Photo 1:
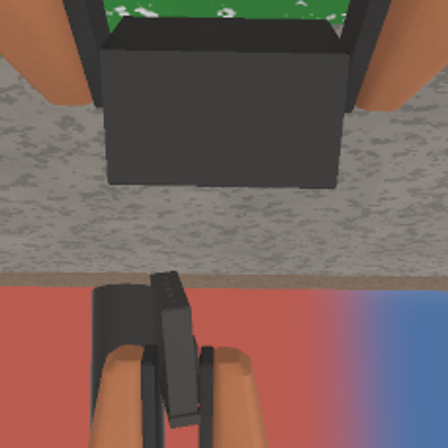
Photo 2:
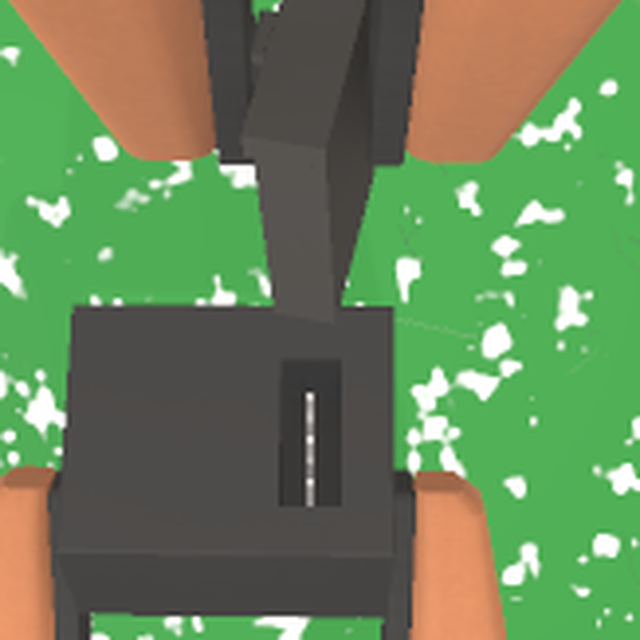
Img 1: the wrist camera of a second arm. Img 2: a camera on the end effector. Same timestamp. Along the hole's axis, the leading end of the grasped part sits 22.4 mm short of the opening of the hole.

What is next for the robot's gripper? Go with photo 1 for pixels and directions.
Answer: Swing the grasped part's back end 3° left, pivoting on its tip. Twist it 13° counterclockwise, as seen from its back end. Shift the grasped part 0.6 mm right and 4.3 mm towards the camera. Then guide it straight in.
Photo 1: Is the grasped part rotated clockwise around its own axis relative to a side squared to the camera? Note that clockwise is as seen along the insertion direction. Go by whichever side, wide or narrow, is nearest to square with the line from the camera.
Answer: yes
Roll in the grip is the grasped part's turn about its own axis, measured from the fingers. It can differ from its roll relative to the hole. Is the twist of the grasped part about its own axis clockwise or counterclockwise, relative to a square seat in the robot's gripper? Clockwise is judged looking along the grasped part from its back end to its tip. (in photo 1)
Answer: clockwise
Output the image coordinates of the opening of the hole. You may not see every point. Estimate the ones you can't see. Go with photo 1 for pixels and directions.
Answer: (171, 157)
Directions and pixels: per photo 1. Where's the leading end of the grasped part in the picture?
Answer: (169, 289)
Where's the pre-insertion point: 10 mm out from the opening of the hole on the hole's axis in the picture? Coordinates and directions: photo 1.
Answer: (172, 226)
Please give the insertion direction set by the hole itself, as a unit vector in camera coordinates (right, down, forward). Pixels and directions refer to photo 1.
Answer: [0.01, -0.85, -0.53]
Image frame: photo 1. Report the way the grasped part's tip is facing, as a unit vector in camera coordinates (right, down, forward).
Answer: [-0.04, -0.85, -0.53]
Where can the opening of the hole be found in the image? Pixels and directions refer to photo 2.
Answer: (310, 431)
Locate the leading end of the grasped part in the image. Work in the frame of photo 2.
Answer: (325, 242)
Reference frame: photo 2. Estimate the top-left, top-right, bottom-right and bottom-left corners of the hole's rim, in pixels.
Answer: (281, 359), (341, 359), (340, 506), (278, 505)
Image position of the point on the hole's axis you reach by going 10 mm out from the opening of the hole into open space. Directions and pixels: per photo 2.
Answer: (311, 376)
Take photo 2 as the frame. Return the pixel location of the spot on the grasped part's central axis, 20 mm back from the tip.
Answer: (313, 58)
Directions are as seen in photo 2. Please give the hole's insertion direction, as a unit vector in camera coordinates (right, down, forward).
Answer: [0.01, 0.33, 0.94]
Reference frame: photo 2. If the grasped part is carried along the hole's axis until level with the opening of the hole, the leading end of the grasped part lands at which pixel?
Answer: (321, 386)
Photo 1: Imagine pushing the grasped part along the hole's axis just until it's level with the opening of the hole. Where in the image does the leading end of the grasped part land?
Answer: (166, 148)
